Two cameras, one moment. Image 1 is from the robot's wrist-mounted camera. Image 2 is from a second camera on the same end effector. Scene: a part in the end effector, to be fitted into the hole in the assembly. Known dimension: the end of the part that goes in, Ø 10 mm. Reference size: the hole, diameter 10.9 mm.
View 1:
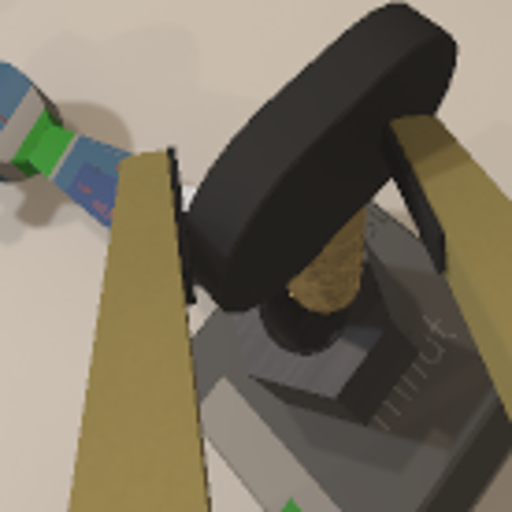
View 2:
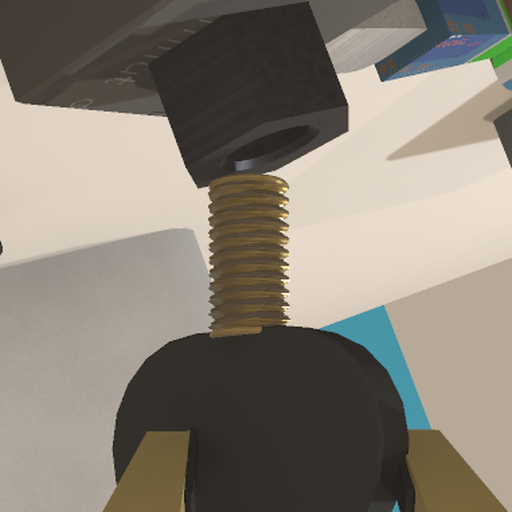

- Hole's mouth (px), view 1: (303, 301)
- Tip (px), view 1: (321, 274)
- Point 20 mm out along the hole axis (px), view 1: (248, 244)
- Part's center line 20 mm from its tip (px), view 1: (323, 203)
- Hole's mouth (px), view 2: (269, 148)
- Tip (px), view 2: (248, 183)
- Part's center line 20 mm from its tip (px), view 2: (249, 347)
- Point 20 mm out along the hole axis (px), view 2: (328, 304)
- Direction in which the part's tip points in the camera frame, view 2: [-0.01, -0.99, 0.13]
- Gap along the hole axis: 2.7 mm
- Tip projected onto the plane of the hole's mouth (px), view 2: (240, 162)
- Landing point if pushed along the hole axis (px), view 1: (327, 281)
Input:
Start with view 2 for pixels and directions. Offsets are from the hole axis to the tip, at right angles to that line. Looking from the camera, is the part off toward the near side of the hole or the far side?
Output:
Far side
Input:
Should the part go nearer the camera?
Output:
Yes
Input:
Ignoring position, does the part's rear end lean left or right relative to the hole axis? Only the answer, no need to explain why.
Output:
Left
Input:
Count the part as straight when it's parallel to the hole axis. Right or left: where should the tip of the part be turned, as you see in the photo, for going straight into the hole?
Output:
left
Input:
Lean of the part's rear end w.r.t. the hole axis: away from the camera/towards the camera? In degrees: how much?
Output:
2.5° towards
